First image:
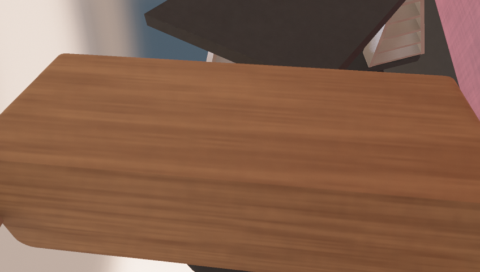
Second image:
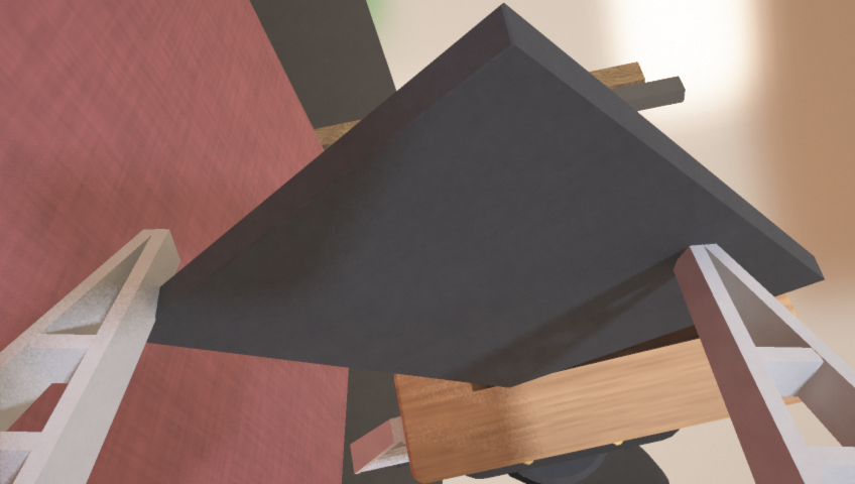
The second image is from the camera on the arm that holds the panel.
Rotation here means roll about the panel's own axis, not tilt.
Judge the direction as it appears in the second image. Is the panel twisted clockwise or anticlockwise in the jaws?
Anticlockwise
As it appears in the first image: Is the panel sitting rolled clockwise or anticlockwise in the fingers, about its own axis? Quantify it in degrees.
Clockwise, 12 degrees
